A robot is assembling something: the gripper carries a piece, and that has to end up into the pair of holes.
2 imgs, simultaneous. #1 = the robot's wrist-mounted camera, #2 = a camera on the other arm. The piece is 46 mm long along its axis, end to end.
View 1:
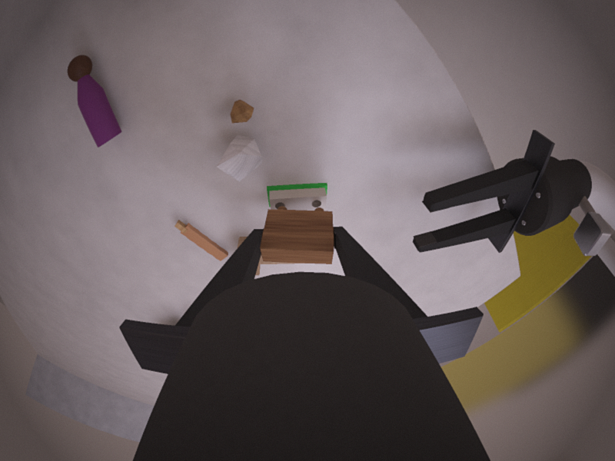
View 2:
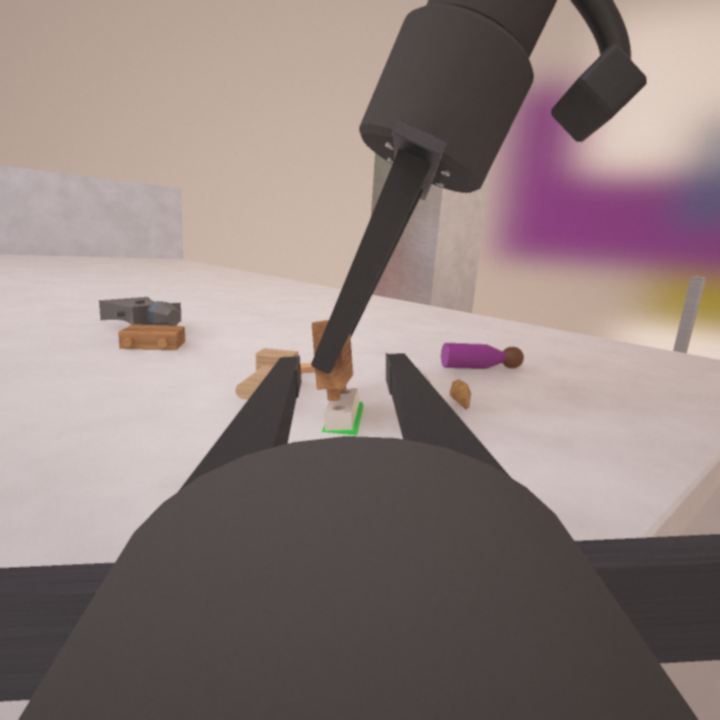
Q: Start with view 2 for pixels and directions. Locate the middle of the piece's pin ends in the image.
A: (337, 395)

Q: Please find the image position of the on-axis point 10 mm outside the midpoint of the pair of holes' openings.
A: (340, 384)

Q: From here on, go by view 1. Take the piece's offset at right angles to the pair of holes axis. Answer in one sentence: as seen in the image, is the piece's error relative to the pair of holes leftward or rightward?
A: Its error is rightward.

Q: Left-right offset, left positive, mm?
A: -2 mm

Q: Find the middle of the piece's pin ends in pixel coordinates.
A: (300, 209)

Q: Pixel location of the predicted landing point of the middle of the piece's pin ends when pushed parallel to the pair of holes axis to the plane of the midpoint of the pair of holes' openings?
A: (300, 206)

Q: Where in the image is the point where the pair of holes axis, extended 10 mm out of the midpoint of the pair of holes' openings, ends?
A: (299, 213)

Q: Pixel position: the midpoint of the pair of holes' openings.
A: (298, 204)

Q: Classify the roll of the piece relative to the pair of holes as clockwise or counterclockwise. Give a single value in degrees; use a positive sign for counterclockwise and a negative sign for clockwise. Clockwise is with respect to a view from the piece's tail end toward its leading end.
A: 0

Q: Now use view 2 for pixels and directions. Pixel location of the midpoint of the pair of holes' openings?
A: (341, 399)

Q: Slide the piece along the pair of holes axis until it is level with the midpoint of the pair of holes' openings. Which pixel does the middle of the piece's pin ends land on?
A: (338, 400)

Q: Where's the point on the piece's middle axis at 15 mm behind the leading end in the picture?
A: (335, 371)

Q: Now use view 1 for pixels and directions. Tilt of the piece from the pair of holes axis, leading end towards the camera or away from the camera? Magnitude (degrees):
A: Away, 1 degree

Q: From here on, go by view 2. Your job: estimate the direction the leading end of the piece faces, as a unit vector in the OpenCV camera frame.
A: [0.07, 0.99, 0.11]

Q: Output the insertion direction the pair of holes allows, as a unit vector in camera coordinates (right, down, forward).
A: [0.08, 0.97, 0.24]

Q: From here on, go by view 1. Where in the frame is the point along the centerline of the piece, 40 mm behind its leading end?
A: (297, 249)

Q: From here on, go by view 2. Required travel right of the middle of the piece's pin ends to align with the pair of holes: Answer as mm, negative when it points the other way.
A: 2
